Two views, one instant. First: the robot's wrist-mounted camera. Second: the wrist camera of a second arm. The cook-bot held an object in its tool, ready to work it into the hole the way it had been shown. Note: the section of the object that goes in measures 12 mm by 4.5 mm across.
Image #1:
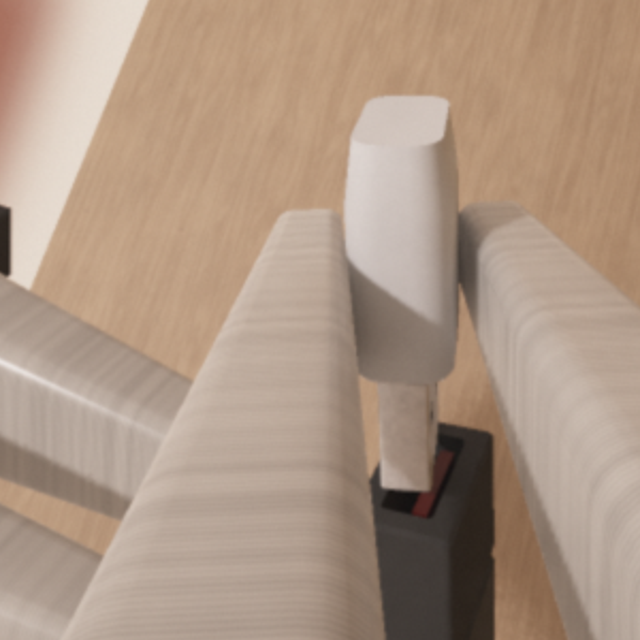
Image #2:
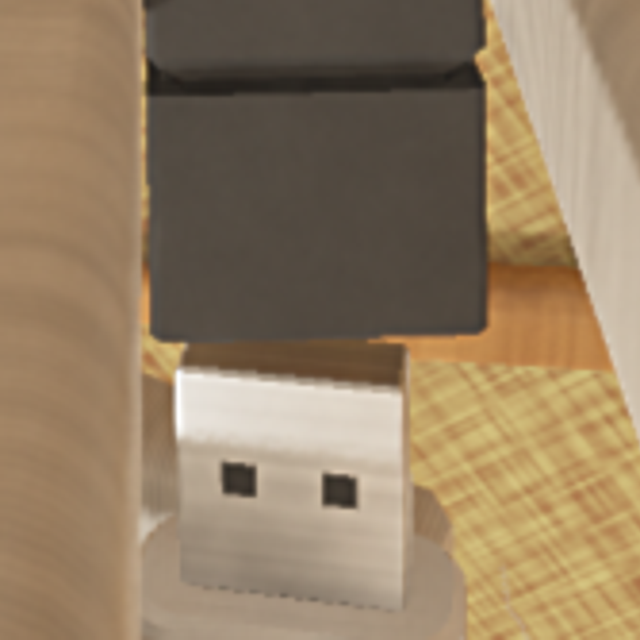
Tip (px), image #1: (411, 450)
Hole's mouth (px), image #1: (425, 471)
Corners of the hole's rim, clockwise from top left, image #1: (418, 429), (466, 439), (432, 520), (379, 507)
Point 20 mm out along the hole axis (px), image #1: (420, 280)
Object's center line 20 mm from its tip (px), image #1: (406, 255)
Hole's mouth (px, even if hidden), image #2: (312, 292)
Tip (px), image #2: (293, 354)
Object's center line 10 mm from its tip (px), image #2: (296, 535)
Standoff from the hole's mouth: 2.9 mm
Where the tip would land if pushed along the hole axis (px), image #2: (292, 302)
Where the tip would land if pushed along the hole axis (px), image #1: (412, 476)

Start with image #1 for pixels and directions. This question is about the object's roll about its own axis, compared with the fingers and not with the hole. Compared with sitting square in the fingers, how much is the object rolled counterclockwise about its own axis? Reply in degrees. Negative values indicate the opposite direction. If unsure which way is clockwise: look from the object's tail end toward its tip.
-11

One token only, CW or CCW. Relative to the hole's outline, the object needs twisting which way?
CW

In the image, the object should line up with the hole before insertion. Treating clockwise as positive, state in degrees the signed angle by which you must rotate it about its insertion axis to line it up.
+12°

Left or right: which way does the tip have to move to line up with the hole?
Right

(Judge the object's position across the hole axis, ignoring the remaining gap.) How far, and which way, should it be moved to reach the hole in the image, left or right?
1.2 mm right

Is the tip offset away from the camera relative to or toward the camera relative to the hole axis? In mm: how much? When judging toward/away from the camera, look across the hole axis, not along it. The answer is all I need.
0.8 mm toward

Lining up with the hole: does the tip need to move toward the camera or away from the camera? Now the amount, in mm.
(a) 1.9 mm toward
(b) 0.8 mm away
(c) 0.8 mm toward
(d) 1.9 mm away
b
